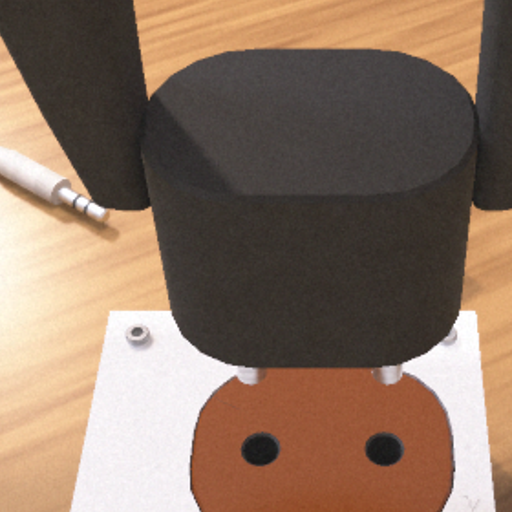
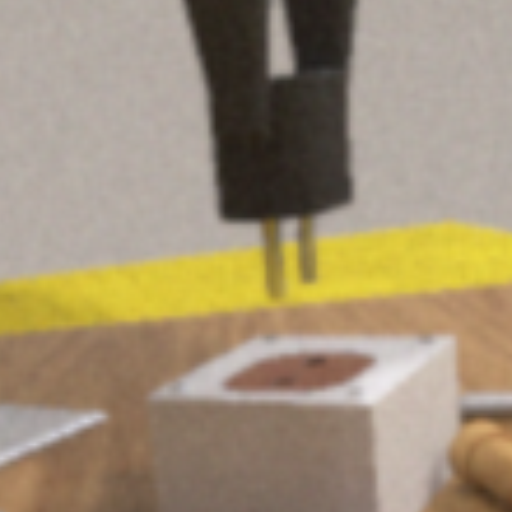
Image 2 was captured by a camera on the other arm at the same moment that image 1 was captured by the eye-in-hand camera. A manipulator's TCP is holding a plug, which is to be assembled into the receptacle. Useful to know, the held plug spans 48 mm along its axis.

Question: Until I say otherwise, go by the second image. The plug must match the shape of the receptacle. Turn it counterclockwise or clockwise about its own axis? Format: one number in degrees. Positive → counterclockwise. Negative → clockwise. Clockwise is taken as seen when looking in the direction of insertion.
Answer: 0
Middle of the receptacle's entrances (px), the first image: [322, 449]
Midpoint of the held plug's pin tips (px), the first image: [319, 373]
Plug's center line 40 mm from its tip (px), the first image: [311, 167]
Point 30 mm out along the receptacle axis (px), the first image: [317, 326]
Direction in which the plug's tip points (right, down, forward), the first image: [0.00, 0.70, 0.72]
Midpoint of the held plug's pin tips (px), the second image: [293, 290]
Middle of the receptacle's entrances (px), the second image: [299, 371]
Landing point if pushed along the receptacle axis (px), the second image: [299, 371]
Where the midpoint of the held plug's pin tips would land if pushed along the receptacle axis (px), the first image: [322, 448]

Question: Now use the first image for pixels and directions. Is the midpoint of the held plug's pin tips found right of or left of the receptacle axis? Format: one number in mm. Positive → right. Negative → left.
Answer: 0.0

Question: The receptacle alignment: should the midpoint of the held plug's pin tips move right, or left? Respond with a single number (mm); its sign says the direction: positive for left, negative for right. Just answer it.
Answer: 0.0
